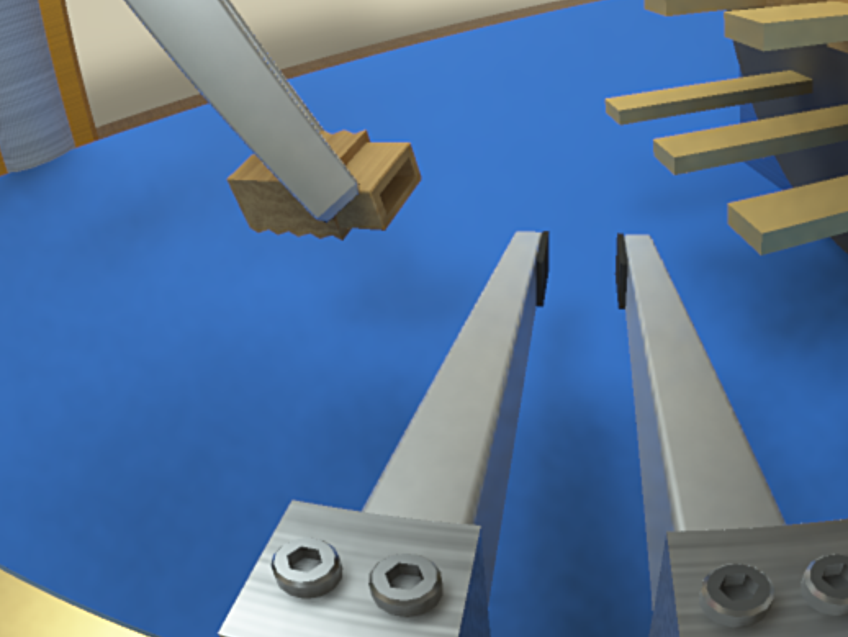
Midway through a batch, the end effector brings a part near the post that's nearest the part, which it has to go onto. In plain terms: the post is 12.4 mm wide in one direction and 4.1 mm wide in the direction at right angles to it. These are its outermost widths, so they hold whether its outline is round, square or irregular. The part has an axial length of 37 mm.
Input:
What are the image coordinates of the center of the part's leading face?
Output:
[398, 185]
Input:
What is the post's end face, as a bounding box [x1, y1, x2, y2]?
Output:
[652, 139, 674, 175]
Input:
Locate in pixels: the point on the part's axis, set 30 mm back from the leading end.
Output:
[284, 181]
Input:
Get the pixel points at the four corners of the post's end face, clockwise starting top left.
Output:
[652, 139], [674, 157], [674, 175], [653, 156]
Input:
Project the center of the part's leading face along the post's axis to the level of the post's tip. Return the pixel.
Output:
[667, 136]
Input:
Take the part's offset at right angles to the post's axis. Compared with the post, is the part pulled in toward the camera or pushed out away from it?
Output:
Pulled in
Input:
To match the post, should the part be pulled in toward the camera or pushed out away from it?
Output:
Pushed out
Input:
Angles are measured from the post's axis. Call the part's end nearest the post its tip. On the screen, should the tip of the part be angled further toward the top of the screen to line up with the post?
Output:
Yes
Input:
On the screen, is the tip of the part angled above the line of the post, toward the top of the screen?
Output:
No
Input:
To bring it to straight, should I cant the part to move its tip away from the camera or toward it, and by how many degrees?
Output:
Tip away from the camera, 28°
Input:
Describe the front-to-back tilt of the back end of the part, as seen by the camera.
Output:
Leaning away from the camera
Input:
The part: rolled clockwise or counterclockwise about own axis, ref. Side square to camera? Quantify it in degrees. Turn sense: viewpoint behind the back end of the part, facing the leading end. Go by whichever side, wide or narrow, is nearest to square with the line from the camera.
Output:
Clockwise, 36 deg
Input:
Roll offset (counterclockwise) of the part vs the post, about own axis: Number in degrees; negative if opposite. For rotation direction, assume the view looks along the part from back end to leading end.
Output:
-11
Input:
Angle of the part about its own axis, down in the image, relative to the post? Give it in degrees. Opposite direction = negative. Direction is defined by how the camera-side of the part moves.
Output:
11
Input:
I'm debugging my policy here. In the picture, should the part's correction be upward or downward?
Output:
Downward
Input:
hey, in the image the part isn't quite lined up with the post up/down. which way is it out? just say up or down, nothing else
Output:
up
